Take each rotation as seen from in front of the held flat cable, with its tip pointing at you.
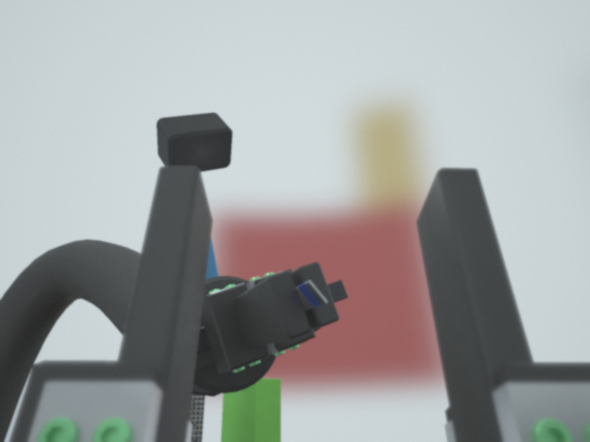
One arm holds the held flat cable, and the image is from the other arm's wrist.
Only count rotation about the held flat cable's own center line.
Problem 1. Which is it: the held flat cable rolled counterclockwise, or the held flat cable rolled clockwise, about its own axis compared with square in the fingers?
Counterclockwise
